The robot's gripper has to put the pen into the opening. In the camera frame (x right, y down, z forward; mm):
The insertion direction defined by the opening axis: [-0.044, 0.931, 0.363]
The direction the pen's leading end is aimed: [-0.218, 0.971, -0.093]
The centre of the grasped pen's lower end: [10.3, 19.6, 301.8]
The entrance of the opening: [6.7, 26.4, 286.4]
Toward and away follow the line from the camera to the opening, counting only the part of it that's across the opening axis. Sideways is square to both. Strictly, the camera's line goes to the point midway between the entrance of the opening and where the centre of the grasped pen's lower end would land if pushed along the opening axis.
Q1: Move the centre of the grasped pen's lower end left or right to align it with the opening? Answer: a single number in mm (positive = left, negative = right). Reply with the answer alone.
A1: 2.7
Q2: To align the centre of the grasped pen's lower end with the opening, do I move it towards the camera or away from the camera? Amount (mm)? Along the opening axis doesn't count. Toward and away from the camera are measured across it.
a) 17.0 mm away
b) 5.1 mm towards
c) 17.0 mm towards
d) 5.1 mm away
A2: c
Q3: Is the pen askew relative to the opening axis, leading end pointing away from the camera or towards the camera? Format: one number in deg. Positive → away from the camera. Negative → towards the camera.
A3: -27
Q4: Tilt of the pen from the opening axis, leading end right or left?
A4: Left
